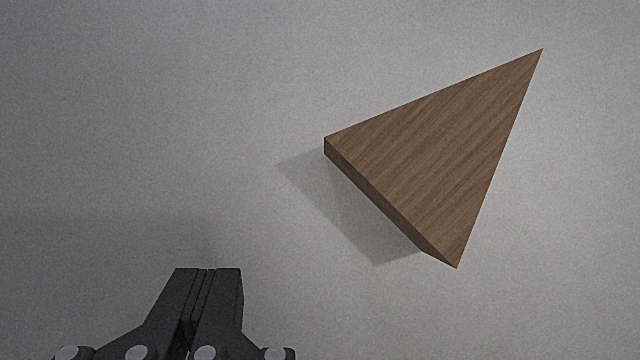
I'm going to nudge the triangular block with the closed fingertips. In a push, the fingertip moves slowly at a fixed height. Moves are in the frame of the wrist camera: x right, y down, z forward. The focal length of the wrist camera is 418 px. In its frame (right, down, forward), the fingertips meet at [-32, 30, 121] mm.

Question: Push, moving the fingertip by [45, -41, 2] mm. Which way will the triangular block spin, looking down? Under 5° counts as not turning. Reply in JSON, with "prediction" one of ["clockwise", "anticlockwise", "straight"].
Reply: {"prediction": "clockwise"}

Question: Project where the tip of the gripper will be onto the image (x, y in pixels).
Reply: [367, 143]
